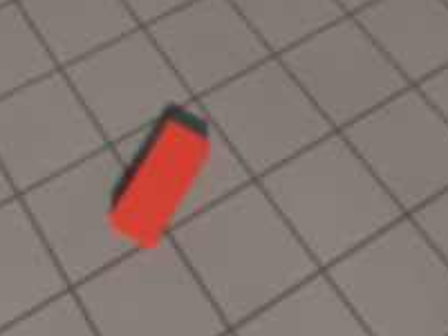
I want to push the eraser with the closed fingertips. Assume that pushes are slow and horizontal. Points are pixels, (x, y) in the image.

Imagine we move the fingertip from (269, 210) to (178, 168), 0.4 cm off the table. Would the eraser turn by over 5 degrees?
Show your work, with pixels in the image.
In the image, it goes mostly left.
The center of mass is at (161, 184).
The push's line passes above the center of mass.
Pushing left, above the center of mass, turns it counterclockwise.
Answer: Yes
